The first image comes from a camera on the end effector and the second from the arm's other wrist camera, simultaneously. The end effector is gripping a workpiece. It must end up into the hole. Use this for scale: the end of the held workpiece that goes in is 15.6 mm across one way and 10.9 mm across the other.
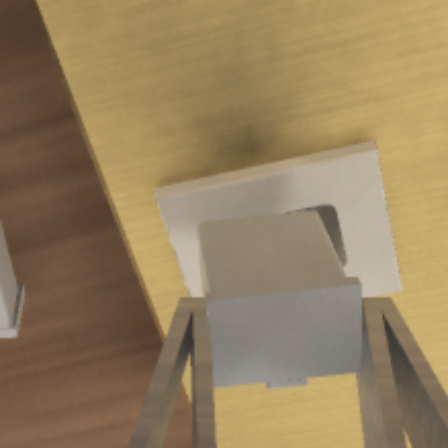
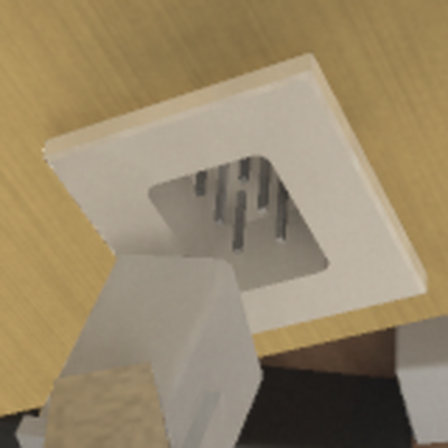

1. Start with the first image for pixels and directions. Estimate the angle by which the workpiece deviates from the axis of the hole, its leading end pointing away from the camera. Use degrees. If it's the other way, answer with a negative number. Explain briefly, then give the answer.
If it were straight, the workpiece would be seen about 39° from end-on
It's seen about 26° from end-on
Its tail end leans 39 - 26 = 13° towards the camera, so its leading end points away from the camera
=> 13
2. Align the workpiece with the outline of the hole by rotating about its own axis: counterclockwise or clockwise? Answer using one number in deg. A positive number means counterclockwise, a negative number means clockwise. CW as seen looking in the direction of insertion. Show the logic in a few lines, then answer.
Across its leading end, its midline runs from (199, 259) to (319, 247)
Matched to the hole, that would run from (201, 270) to (318, 236)
So it's rolled about 11° clockwise
=> 11
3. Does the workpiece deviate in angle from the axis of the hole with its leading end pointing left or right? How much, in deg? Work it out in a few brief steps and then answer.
Leading end at (259, 253)
20 mm back along its center line: (282, 328)
If it were straight, that would be at (265, 361)
The difference has a component of 19.5 px right
At about 8.75 px/mm, that's 19.5 / 8.75 = 2.2 mm
Its tail end leans asin(2.2 / 20) = 6° that way, so its leading end points left
=> Left, 6°
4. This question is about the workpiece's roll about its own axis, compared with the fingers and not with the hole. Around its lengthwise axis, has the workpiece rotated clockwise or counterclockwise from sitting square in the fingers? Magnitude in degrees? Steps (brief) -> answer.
Across its leading end, its midline runs from (199, 259) to (319, 247)
Square in the fingers, that would run from (199, 254) to (319, 252)
So it's rolled about 5° counterclockwise
=> Counterclockwise, 5°
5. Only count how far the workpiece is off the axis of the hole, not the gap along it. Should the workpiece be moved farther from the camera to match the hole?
Yes
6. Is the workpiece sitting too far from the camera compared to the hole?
No
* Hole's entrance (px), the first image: (282, 247)
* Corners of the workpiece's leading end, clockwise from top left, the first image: (196, 221), (318, 208), (320, 284), (202, 297)
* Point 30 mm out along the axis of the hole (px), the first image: (295, 407)
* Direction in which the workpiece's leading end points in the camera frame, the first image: [-0.05, -0.49, 0.87]
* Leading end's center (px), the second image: (191, 317)
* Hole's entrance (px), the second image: (239, 229)
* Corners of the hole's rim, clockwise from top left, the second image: (142, 188), (264, 151), (333, 269), (217, 298)
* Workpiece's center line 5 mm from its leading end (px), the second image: (173, 357)
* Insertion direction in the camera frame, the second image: [0.16, -0.84, 0.52]
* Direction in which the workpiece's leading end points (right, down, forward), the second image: [0.40, -0.77, 0.49]
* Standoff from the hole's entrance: 6.8 mm
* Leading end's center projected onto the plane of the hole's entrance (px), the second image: (197, 259)
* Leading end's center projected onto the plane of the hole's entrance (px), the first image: (257, 221)
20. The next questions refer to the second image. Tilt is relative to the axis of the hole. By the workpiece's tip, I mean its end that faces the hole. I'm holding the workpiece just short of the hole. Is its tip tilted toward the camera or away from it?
Away from the camera.
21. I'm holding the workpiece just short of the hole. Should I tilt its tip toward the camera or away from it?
Toward the camera.
